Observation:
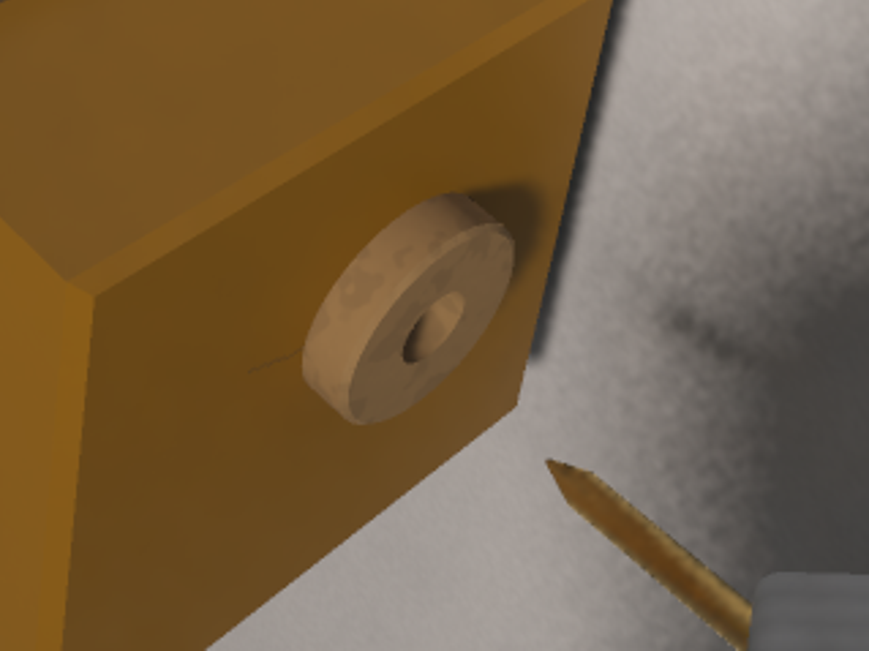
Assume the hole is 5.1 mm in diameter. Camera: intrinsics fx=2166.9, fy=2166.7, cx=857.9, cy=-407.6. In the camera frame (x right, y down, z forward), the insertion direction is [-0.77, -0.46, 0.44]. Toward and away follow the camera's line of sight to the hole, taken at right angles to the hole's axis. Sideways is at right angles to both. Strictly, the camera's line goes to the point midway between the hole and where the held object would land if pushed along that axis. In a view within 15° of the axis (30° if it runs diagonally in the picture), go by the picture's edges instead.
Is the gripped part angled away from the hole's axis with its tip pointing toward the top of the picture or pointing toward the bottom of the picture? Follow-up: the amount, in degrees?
down, 1°
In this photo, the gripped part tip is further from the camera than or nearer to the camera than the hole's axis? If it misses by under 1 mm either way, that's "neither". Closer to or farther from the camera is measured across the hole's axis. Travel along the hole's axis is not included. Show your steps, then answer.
Tip at (547,461), hole at (433,327)
Gap along the axis ≈ 10.2 mm
Pushed straight in, it lands at (429,356)
Its miss has a component of 15.2 px further from the camera
Scale that way ≈ 6.55 px/mm
Offset = 15.2 / 6.55 = 2.3 mm
Answer: further
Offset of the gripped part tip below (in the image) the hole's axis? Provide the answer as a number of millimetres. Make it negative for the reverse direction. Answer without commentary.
1.4
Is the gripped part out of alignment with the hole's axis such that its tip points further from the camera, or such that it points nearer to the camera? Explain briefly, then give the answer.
If it were straight, the gripped part would be seen about 70° from end-on
It's seen about 50° from end-on
Its back end leans 70 - 50 = 20° nearer to the camera, so its tip points further from the camera
Answer: further
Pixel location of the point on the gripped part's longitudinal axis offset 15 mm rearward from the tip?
(709,597)
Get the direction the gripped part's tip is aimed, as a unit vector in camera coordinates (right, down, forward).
[-0.69, -0.22, 0.69]
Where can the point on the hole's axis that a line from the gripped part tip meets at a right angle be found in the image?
(553,432)
